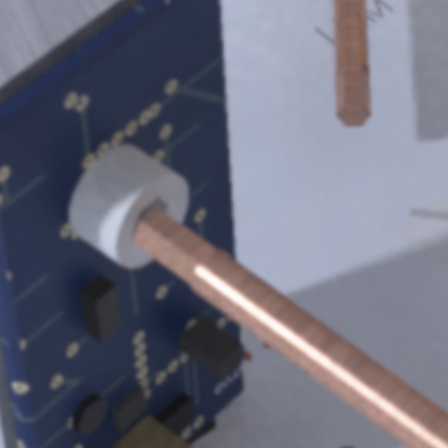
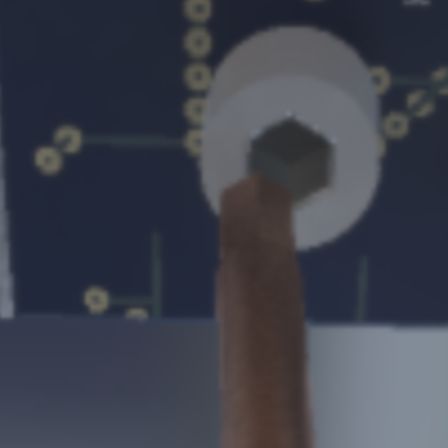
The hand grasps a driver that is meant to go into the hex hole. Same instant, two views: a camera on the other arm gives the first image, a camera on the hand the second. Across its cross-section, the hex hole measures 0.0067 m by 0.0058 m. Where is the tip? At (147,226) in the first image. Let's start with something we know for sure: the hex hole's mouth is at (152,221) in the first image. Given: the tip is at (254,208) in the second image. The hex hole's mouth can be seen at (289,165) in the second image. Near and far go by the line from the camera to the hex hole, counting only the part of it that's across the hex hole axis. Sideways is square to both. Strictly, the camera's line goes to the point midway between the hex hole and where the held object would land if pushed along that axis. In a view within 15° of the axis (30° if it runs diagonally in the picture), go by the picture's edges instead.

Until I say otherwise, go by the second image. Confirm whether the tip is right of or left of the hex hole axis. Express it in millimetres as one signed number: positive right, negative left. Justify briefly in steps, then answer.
Tip at (254,208), hex hole at (289,165)
Gap along the axis ≈ 1.6 mm
Pushed straight in, it lands at (255,197)
Its miss has a component of 32.3 px left
Scale that way ≈ 13.9 px/mm
Offset = 32.3 / 13.9 = 2.3 mm
So: -2.3

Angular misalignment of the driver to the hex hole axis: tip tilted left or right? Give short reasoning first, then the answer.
Tip at (254,208)
20 mm back along its center line: (263,358)
If it were straight, that would be at (245,357)
The difference has a component of 18.8 px right
At about 15.33 px/mm, that's 18.8 / 15.33 = 1.2 mm
Its tail end leans asin(1.2 / 20) = 3° that way, so its tip points left
So: Left

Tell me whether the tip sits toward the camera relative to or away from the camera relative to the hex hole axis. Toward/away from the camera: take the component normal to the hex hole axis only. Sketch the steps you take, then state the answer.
The second image: tip at (254,208), hex hole at (289,165)
The first image: tip at (147,226), hex hole at (152,221)
Let g be the gap along the axis, d the offset away from the second image's camera, and s the offset to the right in the second image
s ≈ -2.3 mm
In the second image it looks 2.9 mm out along the axis: 0.44 g + 0.9 d + 0.02 s = 2.9
In the first image it looks -0.3 mm out along the axis: 0.86 g - 0.28 d + 0.42 s = -0.3
Solving: g = 1.6 mm, d = 2.5 mm
So: Away

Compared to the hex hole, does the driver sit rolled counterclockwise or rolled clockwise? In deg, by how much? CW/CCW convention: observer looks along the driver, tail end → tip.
Clockwise, 1 degree
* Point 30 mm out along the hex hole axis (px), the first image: (342,348)
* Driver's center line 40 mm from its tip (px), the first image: (408,416)
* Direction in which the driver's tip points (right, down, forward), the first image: [-0.73, -0.45, 0.52]
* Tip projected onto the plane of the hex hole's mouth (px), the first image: (137,219)

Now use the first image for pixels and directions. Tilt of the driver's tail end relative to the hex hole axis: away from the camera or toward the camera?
Away
